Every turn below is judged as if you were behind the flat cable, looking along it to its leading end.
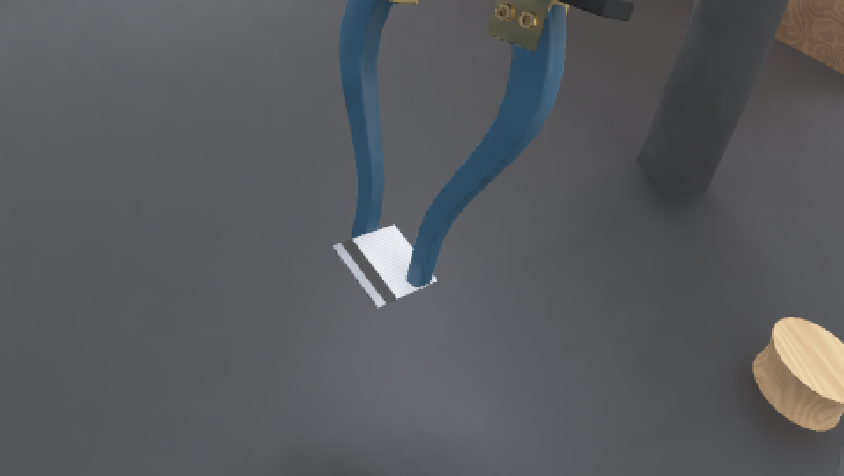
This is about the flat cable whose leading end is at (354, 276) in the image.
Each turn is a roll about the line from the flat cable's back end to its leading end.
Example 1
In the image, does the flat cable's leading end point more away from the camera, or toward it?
Toward
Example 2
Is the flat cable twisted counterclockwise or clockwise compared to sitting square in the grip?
Counterclockwise
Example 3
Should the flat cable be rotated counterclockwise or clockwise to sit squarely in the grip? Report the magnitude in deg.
Clockwise, 24.5°
